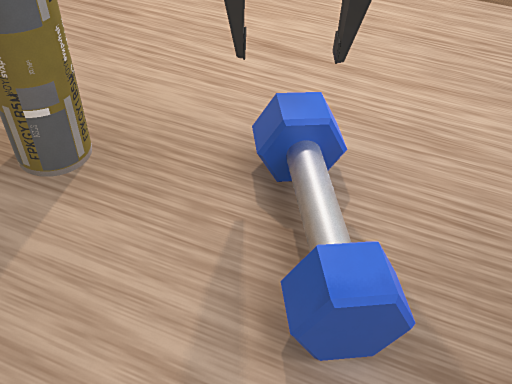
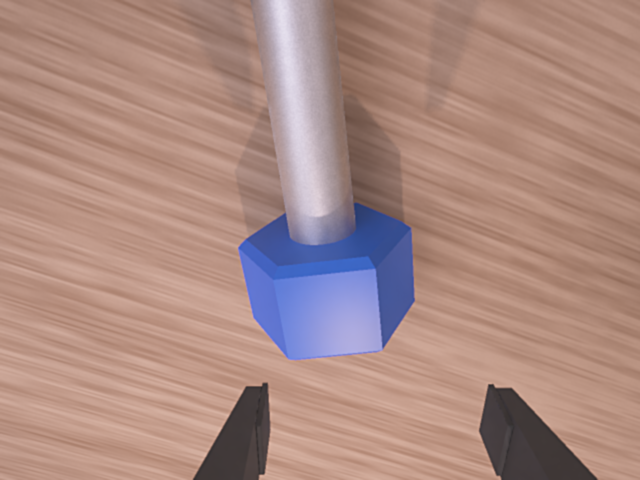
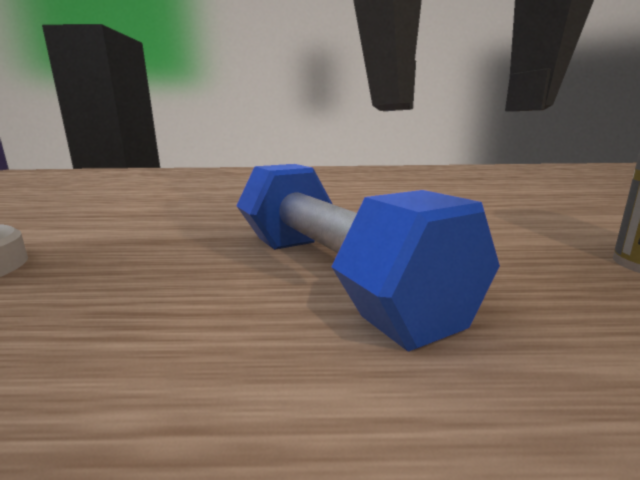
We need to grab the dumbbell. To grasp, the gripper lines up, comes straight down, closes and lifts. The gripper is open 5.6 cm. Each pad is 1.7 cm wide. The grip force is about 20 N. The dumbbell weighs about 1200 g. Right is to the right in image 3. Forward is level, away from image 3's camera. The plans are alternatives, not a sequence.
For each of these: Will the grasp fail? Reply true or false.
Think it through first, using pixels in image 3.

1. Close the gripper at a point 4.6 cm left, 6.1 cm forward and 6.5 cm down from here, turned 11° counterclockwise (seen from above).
Open fingertips: (288, 243) and (369, 227)
Their height above the table: 2.2 cm
Way in: clear.
The fingers overlap it by 1.7 cm from their tips.
Width at the pads: 2.4 cm
Once gripped, the pads press on it head-on.
Weight: about 1200 g
Center of mass: (332, 226), 0.0 cm horizontally from the middle of where it's gripped
The pads can hold that.
Answer: false

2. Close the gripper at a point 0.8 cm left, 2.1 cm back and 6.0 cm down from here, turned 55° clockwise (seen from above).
Open fingertips: (373, 270) and (534, 306)
Their height above the table: 2.8 cm
Way in: a finger hits the dumbbell at (384, 200).
Answer: true

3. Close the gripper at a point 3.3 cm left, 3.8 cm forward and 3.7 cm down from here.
Open fingertips: (306, 198) and (407, 189)
Their height above the table: 5.1 cm
Way in: clear.
Between the pads: nothing. They close 1.1 cm short of it.
Answer: true

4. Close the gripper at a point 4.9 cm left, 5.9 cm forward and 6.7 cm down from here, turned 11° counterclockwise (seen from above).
Open fingertips: (283, 248) and (365, 231)
Their height above the table: 2.1 cm
Way in: clear.
The fingers overlap it by 1.9 cm from their tips.
Width at the pads: 2.4 cm
Once gripped, the pads press on it head-on.
Weight: about 1200 g
Center of mass: (332, 226), 0.1 cm horizontally from the middle of where it's gripped
The pads can hold that.
Answer: false
